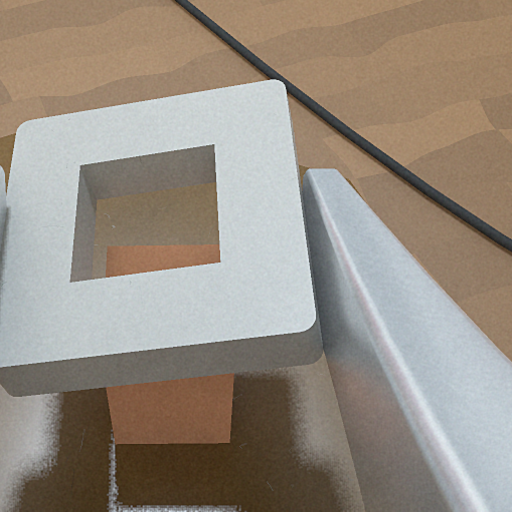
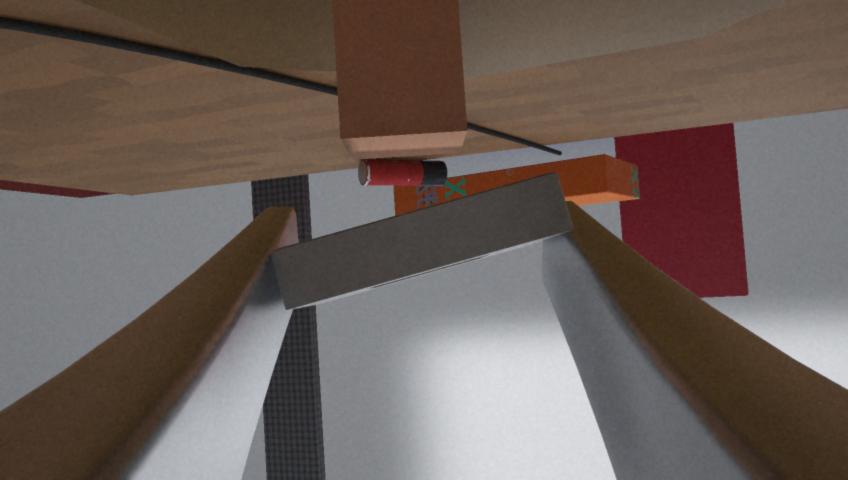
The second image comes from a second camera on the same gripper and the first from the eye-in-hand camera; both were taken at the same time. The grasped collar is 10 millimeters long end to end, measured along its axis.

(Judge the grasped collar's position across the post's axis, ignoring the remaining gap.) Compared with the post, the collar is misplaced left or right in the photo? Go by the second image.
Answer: Right

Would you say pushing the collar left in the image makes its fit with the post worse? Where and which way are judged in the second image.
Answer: No

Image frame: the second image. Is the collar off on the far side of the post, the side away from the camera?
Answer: Yes

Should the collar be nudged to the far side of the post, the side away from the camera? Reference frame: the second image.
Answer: No

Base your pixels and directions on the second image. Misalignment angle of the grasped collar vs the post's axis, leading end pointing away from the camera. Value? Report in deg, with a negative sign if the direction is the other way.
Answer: 1

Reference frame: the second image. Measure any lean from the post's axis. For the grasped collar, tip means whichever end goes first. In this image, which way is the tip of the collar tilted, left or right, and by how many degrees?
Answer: Left, 12 degrees

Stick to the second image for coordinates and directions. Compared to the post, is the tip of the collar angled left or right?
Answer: Left.
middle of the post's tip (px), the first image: (167, 297)
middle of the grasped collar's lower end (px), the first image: (160, 245)
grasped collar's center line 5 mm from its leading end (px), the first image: (152, 227)
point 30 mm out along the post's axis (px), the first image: (163, 188)
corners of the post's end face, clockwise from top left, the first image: (107, 246), (228, 244), (235, 354), (100, 356)
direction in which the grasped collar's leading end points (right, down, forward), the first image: [0.23, 0.67, 0.71]
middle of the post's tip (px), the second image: (405, 146)
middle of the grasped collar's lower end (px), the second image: (414, 223)
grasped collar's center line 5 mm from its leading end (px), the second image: (421, 248)
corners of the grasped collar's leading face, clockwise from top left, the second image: (266, 251), (559, 169), (517, 203), (312, 261)
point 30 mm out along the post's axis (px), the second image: (415, 304)
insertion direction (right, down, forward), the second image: [-0.06, -1.00, 0.05]
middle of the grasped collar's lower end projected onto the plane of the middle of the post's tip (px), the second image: (409, 146)
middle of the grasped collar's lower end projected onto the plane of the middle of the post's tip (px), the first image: (162, 294)

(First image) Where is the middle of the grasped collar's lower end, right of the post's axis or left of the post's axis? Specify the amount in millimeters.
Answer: left, 1 mm

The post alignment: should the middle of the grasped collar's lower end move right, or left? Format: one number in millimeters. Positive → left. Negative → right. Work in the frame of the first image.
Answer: -1

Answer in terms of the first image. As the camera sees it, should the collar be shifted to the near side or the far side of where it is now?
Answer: the near side

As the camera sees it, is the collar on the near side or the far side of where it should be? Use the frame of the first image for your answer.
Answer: the far side
